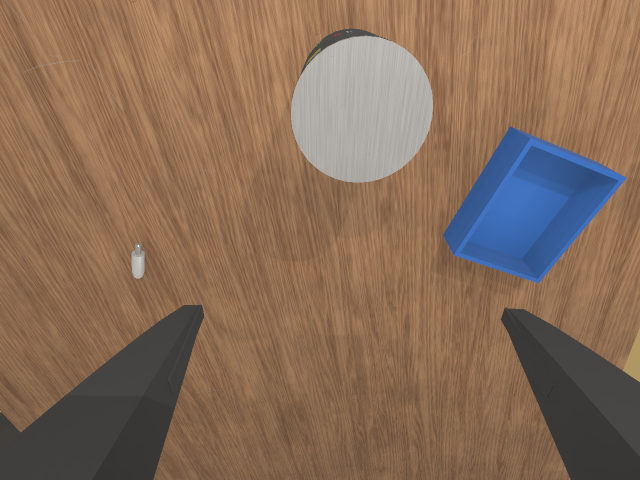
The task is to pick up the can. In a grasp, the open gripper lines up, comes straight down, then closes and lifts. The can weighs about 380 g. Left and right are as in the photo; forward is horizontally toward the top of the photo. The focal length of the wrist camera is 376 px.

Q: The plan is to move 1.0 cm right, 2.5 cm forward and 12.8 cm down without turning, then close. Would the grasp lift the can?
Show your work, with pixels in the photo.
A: Open fingertips: [273, 129] and [440, 131]
Their height above the table: 9.2 cm
Way in: clear.
The fingers overlap it by 1.8 cm from their tips.
Width at the pads: 7.1 cm
Once gripped, the pads press on it about 10° from head-on.
Weight: about 380 g
Center of mass: [354, 96], 1.2 cm horizontally from the middle of where it's gripped
The pads can hold that.
Answer: Yes.

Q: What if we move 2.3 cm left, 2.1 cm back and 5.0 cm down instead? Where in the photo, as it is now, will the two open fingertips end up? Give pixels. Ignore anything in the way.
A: [191, 271] and [399, 273]

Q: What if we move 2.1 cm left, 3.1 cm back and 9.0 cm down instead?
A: [218, 245] and [387, 247]

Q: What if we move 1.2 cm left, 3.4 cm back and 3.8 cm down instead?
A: [212, 310] and [424, 312]

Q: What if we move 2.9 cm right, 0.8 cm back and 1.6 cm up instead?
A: [290, 367] and [615, 371]

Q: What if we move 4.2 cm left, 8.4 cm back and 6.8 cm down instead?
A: [186, 339] and [349, 341]

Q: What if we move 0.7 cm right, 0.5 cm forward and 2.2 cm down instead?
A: [236, 260] and [500, 263]

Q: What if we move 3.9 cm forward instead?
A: [180, 199] and [538, 202]
